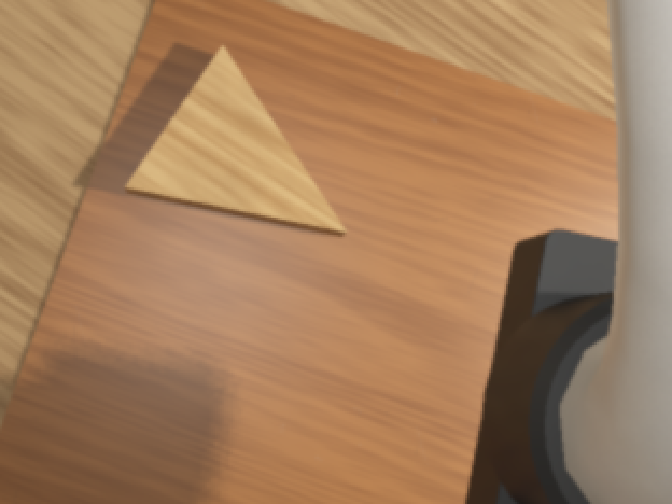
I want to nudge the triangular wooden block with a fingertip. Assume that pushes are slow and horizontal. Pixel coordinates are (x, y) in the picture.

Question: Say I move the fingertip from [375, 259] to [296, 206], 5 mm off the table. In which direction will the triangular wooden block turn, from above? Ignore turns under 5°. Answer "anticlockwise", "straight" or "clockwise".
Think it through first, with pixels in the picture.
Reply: In the picture, it goes mostly left.
The center of mass is at [230, 158].
The push's line passes through the center of mass.
Pushing left, through the center of mass, slides it with almost no turn.
Answer: straight
